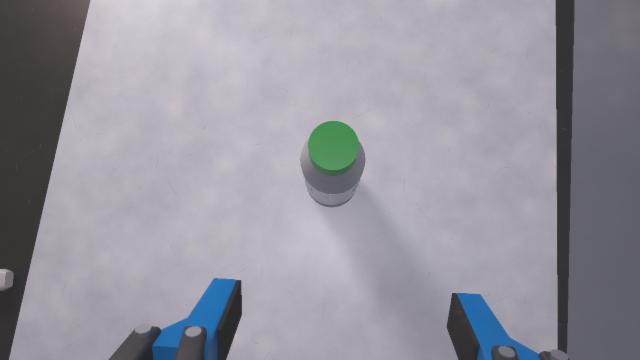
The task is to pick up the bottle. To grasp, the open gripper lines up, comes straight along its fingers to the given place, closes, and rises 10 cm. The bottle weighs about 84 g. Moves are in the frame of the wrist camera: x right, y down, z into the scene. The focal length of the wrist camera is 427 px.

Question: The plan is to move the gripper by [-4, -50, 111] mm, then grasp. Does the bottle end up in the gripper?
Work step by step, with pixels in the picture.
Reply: Open fingertips: [267, 171] and [390, 178]
Their height above the table: 66 mm
Way in: clear.
The fingers overlap it by 24 mm from their tips.
Width at the pads: 40 mm
Once gripped, the pads press on it about 5° from head-on.
Weight: about 84 g
Center of mass: [332, 168]
The pads can hold that.
Answer: Yes

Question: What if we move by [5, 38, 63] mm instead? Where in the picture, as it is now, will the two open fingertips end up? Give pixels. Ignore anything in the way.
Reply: [272, 336] and [420, 345]

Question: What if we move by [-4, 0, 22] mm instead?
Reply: [242, 283] and [424, 294]

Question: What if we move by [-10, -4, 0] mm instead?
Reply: [214, 286] and [421, 298]

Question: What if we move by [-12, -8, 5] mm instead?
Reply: [213, 273] and [413, 285]

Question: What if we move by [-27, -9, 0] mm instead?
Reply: [170, 273] and [376, 286]

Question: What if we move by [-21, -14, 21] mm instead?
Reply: [201, 251] and [384, 261]

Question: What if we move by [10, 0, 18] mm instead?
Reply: [273, 285] and [460, 297]
